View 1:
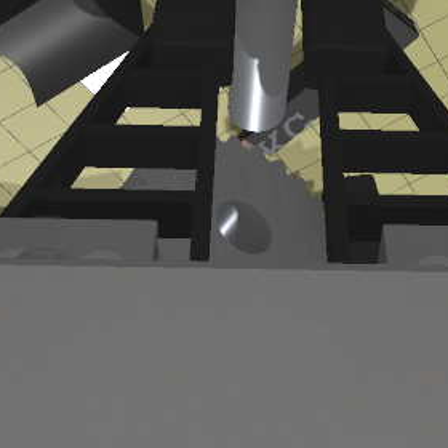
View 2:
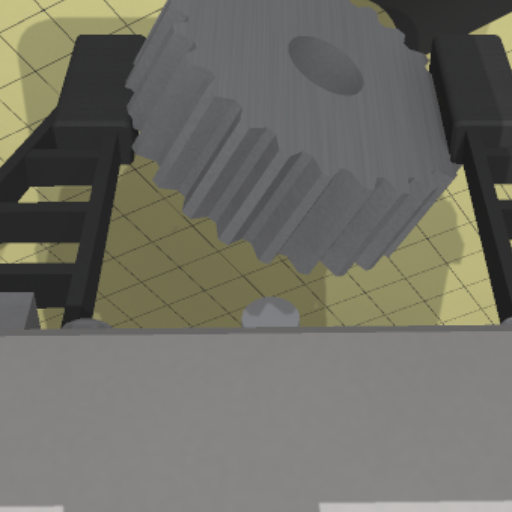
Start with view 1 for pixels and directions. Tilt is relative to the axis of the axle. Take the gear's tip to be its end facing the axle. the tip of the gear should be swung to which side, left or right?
left

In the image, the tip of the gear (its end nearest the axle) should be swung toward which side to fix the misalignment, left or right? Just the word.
left

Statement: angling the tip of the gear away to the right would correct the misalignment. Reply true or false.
false

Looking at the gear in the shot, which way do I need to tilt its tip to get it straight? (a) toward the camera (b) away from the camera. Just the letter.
a

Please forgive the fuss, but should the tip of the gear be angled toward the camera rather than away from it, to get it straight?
Yes
